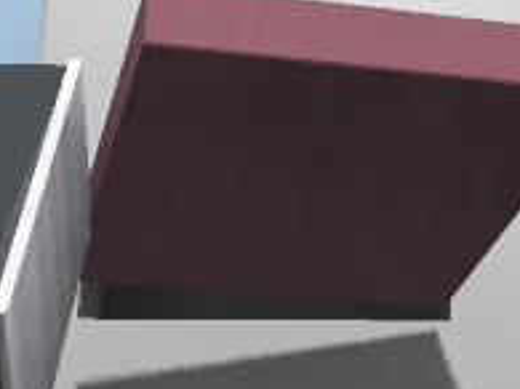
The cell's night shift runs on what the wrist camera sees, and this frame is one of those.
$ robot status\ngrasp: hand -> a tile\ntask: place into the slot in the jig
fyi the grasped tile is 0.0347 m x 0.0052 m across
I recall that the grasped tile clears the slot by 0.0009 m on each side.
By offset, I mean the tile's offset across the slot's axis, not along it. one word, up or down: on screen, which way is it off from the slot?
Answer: down
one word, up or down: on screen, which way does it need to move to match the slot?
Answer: up
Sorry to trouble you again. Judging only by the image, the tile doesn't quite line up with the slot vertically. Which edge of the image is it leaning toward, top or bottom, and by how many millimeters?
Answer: Bottom, 1.1 mm
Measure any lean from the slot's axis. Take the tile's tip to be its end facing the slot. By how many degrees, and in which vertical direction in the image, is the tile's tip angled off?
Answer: 9° down
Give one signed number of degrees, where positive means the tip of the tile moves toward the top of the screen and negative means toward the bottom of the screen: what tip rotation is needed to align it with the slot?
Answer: 9
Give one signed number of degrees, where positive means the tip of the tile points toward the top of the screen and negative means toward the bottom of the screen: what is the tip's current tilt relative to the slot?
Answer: -9
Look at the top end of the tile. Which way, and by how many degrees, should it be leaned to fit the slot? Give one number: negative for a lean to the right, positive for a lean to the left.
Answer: +13°
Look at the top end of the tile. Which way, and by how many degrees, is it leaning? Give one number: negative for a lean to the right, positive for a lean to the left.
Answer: -13°
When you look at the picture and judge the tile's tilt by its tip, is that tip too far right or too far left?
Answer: The tip is too far left.
